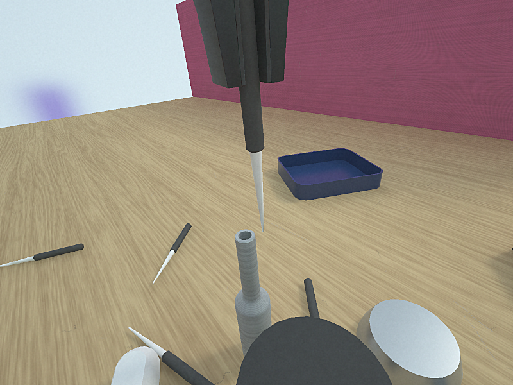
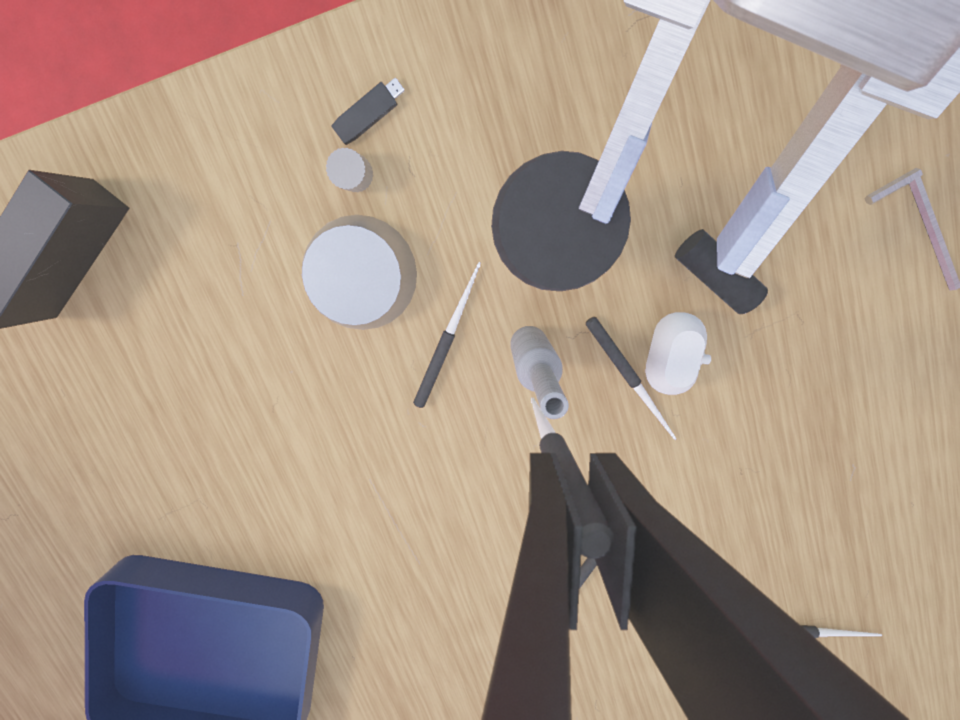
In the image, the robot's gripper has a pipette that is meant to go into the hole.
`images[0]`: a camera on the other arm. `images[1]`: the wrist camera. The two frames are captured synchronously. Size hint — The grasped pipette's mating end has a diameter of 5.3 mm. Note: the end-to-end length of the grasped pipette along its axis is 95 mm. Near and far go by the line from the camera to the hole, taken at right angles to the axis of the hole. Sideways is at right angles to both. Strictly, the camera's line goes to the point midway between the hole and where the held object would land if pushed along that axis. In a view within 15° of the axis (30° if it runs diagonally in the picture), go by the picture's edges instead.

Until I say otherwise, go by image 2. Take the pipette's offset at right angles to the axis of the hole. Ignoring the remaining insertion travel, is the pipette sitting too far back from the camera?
No.
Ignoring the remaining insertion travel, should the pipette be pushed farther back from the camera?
Yes.
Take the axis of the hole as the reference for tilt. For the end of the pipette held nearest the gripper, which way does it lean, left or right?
right
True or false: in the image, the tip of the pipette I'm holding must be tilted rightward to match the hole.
True
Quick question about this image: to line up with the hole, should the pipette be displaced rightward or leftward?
It should be displaced rightward.
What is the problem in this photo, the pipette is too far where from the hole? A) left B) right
A
